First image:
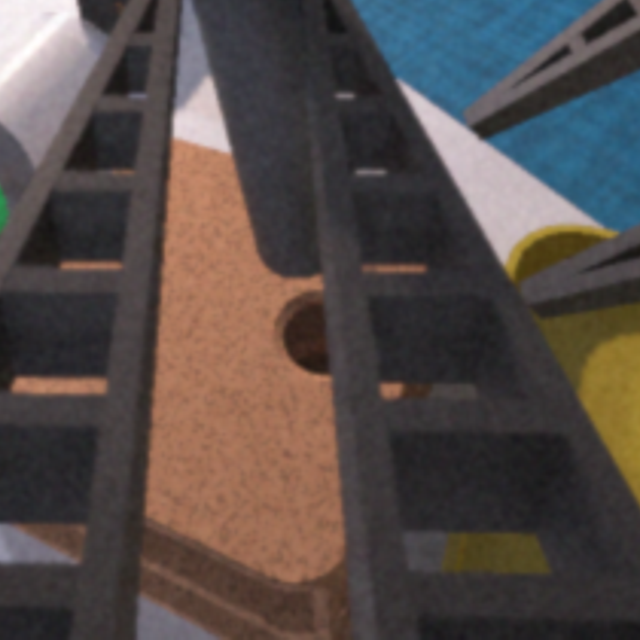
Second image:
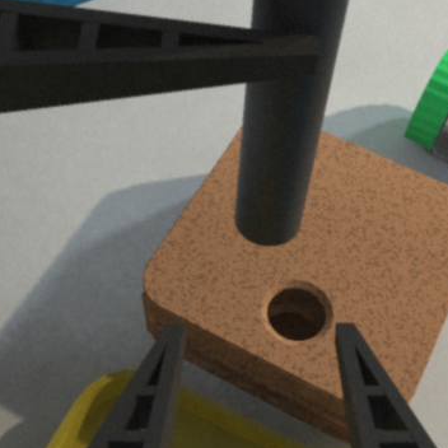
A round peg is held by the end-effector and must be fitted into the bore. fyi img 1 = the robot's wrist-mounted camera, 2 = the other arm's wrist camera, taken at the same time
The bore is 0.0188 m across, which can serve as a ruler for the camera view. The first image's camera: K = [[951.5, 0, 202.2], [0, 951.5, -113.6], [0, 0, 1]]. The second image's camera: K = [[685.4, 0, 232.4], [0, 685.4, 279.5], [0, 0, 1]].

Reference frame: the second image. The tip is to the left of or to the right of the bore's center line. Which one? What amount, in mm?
left, 14.0 mm
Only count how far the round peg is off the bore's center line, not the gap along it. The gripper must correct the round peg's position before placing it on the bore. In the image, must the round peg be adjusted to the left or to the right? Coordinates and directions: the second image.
To the right
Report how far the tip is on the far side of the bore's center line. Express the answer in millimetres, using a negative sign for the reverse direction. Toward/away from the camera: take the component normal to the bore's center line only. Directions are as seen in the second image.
0.9
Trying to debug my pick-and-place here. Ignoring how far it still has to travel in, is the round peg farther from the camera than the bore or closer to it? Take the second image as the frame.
Farther
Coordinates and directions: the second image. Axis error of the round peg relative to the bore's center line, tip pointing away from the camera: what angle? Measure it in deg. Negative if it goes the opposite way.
-6.1
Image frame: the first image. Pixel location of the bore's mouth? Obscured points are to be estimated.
(324, 333)
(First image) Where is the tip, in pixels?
(303, 247)
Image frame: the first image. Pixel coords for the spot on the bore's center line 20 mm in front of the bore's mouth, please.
(320, 271)
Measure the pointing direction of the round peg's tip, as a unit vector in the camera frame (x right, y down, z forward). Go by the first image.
[0.21, 0.86, 0.47]
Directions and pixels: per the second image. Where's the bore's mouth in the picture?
(297, 311)
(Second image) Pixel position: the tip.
(266, 224)
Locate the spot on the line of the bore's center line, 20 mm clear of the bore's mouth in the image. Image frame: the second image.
(306, 282)
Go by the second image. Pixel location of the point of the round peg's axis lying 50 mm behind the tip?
(290, 66)
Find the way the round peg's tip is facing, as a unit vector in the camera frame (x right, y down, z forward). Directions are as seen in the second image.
[-0.05, 0.56, 0.83]
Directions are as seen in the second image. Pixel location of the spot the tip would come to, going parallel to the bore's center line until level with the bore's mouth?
(254, 299)
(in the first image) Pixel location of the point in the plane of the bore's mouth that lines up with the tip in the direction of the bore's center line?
(313, 391)
